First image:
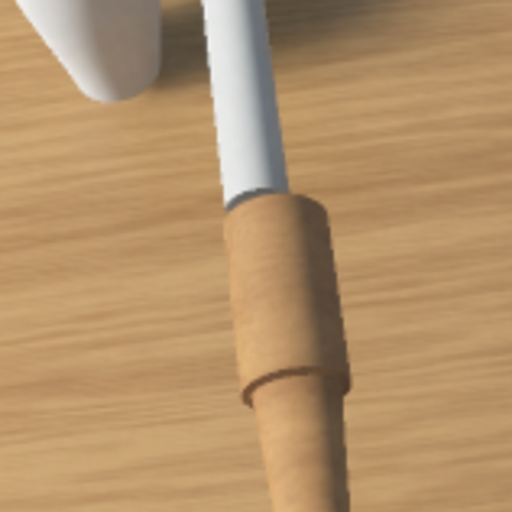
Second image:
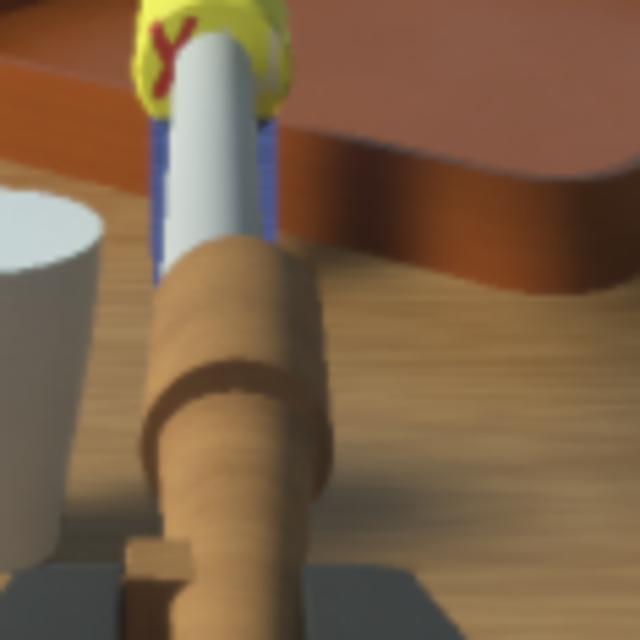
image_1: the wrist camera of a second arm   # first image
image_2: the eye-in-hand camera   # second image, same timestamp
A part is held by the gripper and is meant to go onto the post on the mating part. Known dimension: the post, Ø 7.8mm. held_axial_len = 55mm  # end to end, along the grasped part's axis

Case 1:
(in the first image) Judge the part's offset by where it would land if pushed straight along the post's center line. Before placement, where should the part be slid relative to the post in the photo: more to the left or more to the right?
It should be slid more to the left.

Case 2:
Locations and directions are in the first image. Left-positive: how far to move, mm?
2 mm

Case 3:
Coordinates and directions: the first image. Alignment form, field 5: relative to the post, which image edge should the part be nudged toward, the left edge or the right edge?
Left edge
